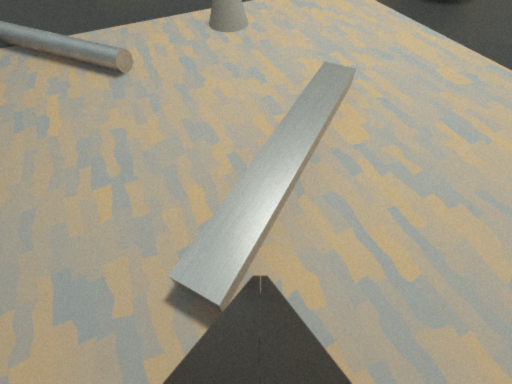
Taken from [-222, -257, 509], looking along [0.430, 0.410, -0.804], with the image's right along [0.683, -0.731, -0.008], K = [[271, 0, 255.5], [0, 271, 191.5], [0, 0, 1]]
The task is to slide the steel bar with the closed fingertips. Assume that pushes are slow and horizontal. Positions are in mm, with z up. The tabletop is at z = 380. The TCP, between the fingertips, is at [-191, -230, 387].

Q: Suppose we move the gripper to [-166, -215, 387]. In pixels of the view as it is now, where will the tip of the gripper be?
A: [272, 224]

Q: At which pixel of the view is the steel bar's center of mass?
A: [288, 150]

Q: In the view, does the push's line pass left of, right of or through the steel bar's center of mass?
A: Through it

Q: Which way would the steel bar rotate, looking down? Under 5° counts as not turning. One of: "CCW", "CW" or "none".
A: none

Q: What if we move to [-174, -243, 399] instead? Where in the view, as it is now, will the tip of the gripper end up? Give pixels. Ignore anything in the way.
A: [310, 261]

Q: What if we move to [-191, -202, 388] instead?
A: [218, 240]

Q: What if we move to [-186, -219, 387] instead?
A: [250, 256]

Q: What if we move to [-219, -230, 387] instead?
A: [213, 329]

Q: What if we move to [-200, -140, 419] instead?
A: [109, 144]
